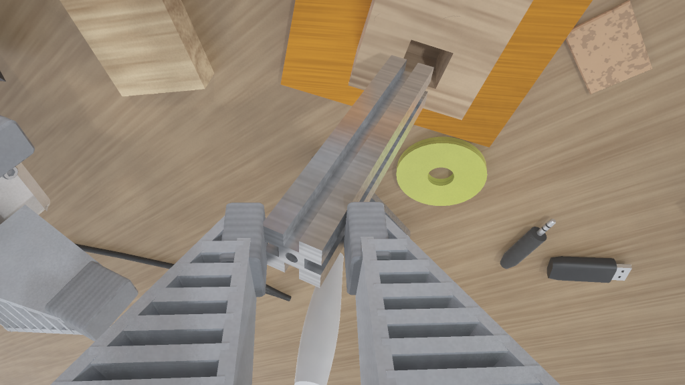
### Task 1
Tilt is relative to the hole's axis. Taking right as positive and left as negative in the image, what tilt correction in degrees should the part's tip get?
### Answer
-16°
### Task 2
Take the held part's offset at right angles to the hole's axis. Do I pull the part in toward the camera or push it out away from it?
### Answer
Push it out away from the camera, 1.1 mm.
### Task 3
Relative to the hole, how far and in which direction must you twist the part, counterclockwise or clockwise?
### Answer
Twist it 11° clockwise.
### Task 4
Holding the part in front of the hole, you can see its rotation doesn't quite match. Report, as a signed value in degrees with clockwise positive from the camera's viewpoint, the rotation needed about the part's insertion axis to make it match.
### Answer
+11 degrees
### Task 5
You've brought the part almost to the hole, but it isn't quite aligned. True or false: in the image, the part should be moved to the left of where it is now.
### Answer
False
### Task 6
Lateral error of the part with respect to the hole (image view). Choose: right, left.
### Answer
Left
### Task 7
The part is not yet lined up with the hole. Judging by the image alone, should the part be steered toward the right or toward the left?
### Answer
Toward the right
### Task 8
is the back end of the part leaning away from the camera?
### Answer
no
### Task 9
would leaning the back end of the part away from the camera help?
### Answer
yes
